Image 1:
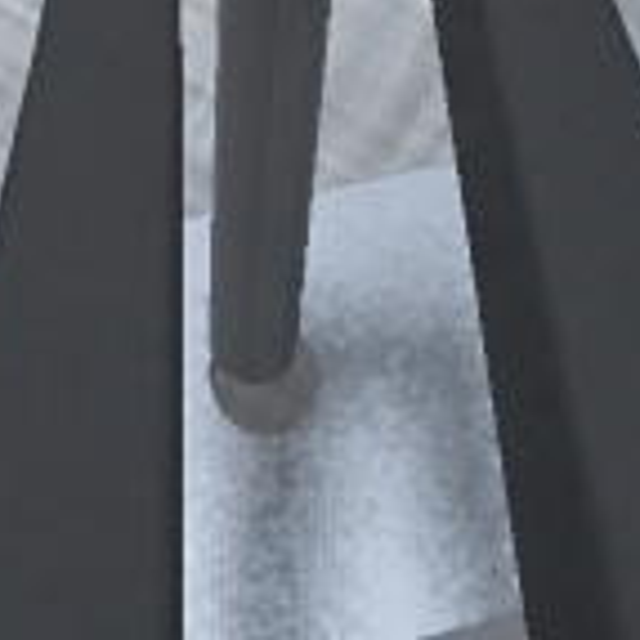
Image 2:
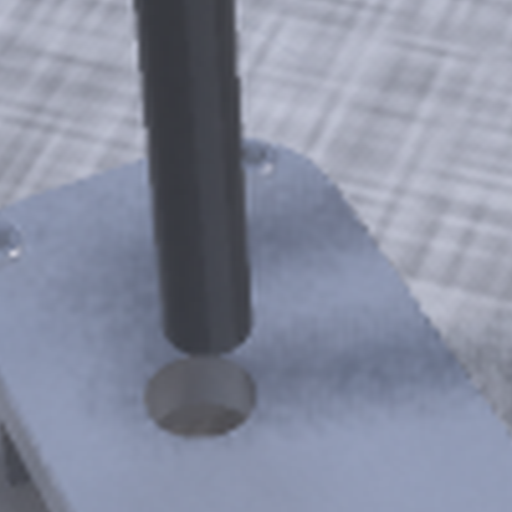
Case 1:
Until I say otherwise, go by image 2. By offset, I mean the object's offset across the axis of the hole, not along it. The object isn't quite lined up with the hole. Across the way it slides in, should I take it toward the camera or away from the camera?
away

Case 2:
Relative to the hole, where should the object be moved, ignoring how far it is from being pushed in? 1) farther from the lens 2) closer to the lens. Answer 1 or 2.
1

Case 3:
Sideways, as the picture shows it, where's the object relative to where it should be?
Too far right
